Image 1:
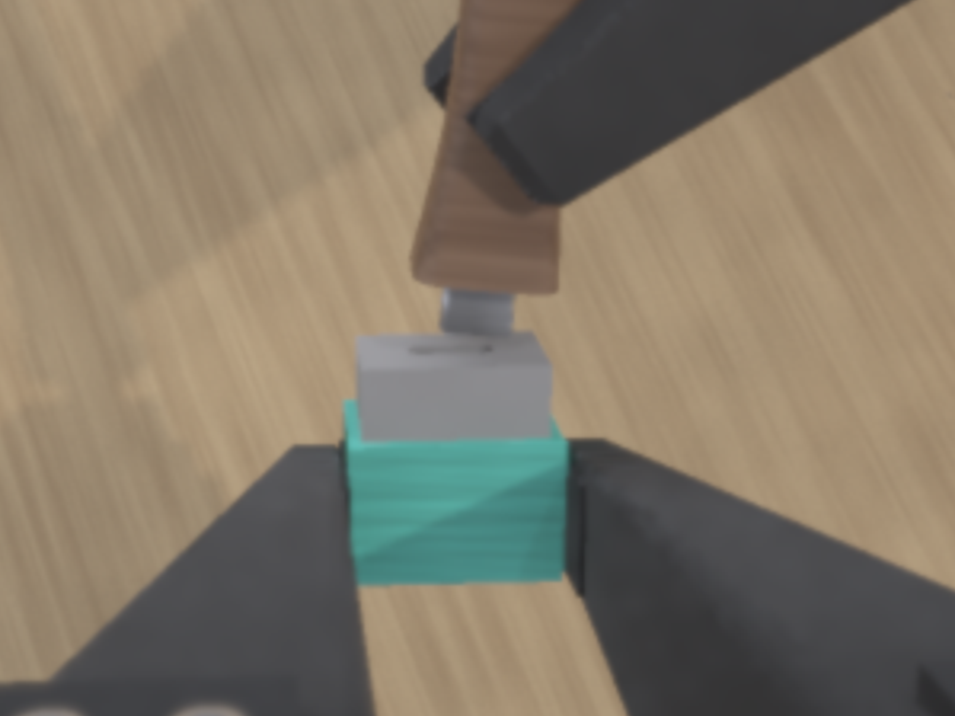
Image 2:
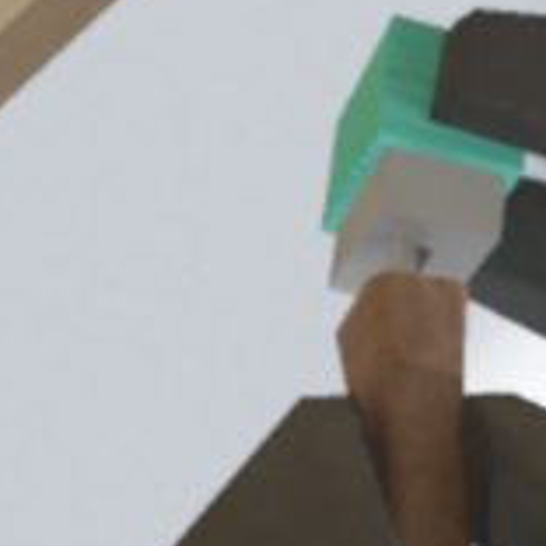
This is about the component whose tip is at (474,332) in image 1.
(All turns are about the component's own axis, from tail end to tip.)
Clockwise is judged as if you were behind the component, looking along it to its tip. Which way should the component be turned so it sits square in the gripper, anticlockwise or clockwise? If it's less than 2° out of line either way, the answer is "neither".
anticlockwise
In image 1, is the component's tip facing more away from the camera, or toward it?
away
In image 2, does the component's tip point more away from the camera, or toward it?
away
